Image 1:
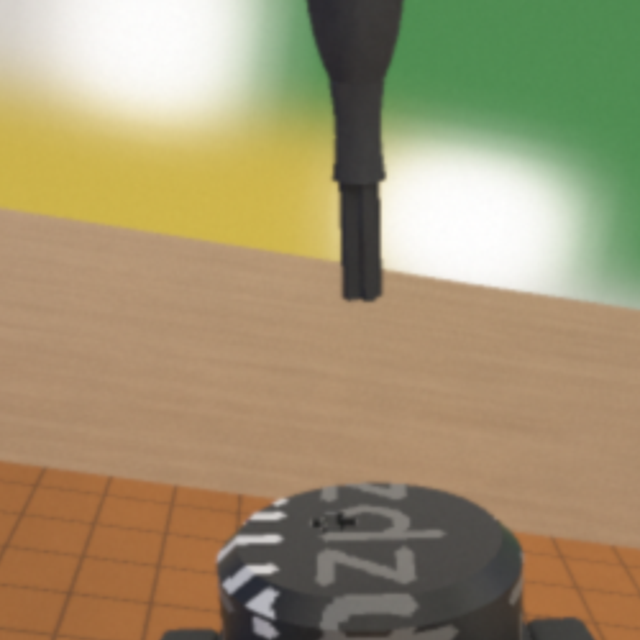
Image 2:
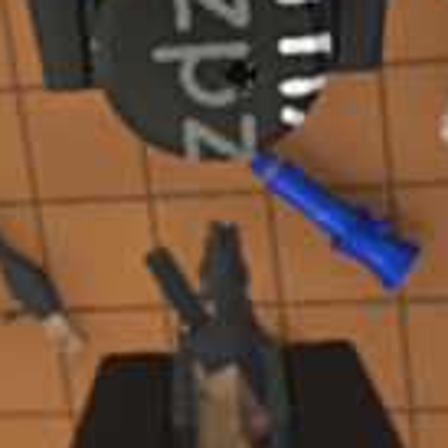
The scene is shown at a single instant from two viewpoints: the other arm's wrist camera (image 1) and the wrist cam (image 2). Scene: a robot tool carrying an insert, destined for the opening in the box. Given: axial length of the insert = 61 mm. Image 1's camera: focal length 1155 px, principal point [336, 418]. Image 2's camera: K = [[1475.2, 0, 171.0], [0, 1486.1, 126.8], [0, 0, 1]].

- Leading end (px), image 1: [362, 297]
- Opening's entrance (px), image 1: [333, 521]
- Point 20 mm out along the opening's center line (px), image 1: [325, 351]
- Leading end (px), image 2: [222, 234]
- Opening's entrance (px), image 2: [240, 76]
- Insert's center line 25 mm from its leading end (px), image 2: [225, 312]
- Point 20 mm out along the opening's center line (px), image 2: [246, 118]
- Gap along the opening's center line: 22.1 mm
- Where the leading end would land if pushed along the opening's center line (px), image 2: [218, 177]
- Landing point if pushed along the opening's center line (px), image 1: [368, 470]
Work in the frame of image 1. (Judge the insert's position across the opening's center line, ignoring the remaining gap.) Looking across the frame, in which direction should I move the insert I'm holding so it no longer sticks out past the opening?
To the left.
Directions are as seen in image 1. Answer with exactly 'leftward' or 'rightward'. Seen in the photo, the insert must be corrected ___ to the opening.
leftward
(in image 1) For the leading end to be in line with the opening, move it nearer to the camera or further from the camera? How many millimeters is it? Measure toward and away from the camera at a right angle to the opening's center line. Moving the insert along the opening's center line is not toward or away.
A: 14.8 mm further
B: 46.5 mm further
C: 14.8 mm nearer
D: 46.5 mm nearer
C
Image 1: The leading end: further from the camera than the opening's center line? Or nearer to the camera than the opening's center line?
Further
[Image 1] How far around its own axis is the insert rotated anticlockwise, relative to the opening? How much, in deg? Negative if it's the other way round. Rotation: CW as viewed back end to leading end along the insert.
26
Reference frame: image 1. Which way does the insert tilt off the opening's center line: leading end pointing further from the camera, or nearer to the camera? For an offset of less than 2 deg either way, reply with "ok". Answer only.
ok
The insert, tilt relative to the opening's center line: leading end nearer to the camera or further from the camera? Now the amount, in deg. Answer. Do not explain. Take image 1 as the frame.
Further, 1 deg
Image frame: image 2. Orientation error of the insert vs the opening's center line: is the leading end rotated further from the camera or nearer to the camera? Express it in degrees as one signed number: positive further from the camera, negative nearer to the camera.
1
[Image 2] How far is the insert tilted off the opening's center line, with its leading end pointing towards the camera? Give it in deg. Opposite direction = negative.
-1
